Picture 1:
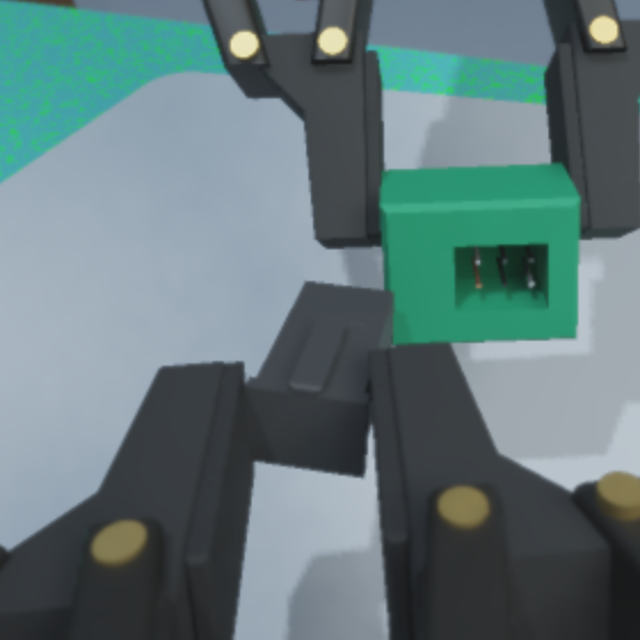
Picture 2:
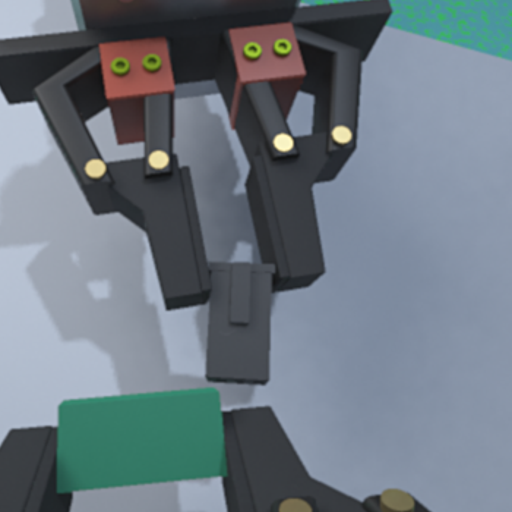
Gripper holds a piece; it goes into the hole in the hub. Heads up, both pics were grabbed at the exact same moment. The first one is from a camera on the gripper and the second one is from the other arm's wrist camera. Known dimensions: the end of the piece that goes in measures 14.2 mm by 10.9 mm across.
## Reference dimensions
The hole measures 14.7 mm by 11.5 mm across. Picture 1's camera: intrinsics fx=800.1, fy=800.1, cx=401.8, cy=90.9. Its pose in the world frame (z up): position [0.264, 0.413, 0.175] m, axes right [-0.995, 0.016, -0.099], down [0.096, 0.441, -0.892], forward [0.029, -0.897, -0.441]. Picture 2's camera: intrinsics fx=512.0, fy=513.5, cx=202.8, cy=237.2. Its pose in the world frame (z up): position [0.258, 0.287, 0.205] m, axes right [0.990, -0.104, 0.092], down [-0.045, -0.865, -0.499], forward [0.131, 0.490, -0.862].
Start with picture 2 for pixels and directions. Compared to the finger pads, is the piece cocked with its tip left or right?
left
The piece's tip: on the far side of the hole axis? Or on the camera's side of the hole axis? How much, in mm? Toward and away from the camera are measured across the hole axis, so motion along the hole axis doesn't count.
far side, 5 mm
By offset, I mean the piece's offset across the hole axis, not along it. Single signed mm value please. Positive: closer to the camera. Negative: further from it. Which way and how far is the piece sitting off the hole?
-5
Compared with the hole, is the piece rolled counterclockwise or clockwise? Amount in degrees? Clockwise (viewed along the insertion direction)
clockwise, 5°
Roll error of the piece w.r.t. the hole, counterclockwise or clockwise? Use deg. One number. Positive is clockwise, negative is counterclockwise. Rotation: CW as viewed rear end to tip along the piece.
+5
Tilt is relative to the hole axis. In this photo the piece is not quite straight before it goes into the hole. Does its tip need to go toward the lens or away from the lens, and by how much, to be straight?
Away from the lens, 2°
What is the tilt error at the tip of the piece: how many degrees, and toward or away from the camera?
2° toward the camera
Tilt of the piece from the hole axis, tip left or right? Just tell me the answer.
left
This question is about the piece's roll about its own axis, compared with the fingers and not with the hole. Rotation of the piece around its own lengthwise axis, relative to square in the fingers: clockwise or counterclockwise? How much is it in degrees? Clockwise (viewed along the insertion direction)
clockwise, 5°
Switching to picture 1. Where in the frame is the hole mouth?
[501, 278]
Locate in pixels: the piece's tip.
[349, 315]
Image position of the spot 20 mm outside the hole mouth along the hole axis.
[519, 351]
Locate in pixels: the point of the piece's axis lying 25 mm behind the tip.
[308, 423]
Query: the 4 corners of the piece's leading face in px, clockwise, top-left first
[306, 279], [395, 290], [391, 350], [305, 339]
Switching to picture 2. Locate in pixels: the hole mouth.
[128, 396]
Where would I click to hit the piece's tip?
[236, 382]
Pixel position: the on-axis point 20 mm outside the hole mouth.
[125, 304]
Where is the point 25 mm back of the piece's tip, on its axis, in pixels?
[240, 276]
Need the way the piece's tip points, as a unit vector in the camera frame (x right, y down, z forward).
[-0.06, 0.93, -0.35]
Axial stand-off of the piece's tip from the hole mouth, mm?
1 mm
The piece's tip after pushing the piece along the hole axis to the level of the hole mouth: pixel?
[237, 388]
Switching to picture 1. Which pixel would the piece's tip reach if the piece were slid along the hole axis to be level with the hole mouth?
[349, 310]
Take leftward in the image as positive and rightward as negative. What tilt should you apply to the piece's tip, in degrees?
8°
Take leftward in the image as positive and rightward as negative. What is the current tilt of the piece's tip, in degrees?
-8°
